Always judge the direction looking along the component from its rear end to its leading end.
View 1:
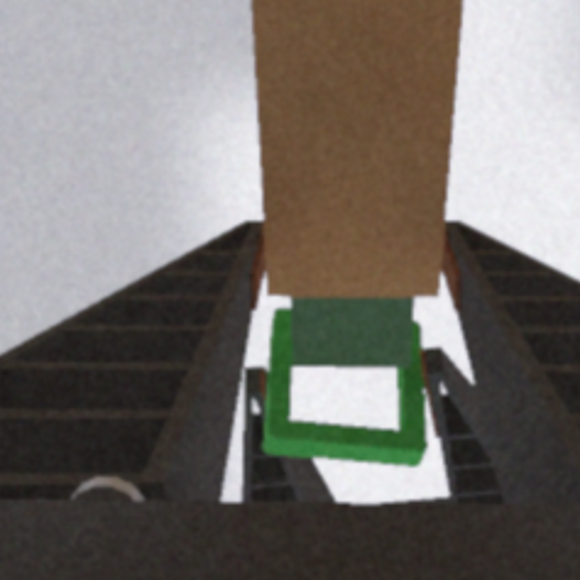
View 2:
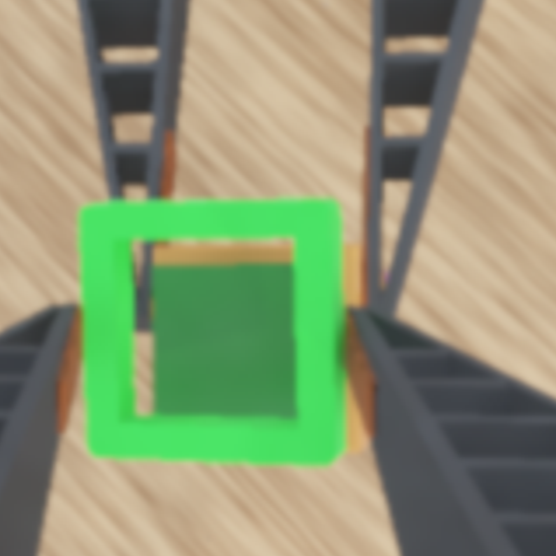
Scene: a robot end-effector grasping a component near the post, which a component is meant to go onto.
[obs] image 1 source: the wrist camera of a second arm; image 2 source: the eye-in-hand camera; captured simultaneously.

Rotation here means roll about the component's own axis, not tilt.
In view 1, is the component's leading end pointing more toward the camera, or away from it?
toward
